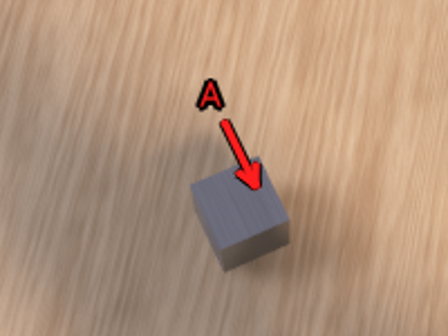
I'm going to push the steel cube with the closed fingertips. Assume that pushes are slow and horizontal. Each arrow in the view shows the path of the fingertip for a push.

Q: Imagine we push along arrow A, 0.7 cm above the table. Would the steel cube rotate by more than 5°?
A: Yes.
